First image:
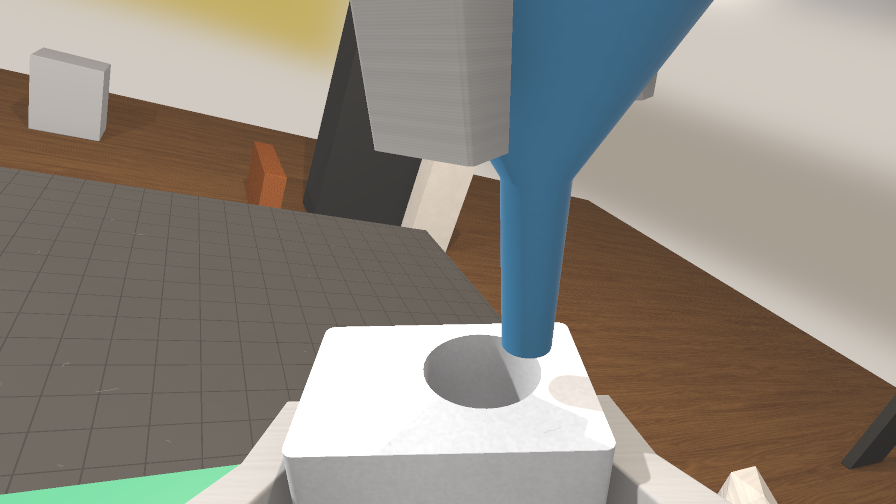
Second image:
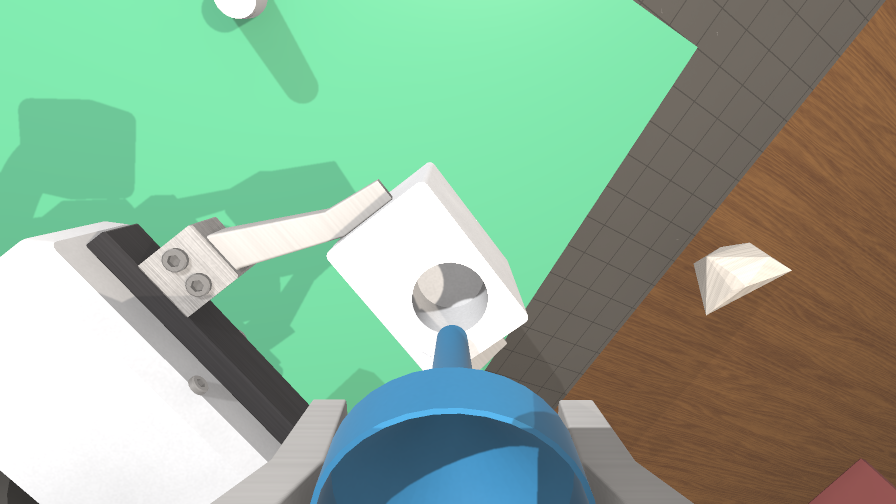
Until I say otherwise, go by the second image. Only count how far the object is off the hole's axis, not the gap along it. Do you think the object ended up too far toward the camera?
No

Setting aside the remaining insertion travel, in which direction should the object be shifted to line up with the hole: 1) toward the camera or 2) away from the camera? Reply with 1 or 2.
1
